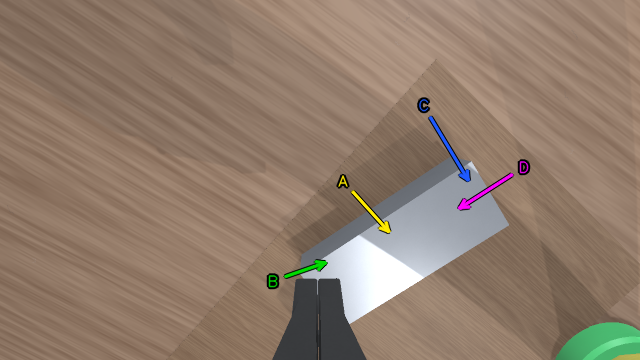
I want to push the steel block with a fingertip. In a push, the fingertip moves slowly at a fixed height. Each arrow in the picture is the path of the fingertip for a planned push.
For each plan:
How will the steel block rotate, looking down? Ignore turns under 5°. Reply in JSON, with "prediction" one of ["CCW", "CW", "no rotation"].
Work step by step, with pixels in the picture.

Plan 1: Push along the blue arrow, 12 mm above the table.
Center of mass: [397, 240]
Path: [430, 117] to [468, 179]
Looking along the push, its line passes 68 mm left of the center of mass.
Pushing on the left turns it clockwise.
Answer: {"prediction": "CW"}
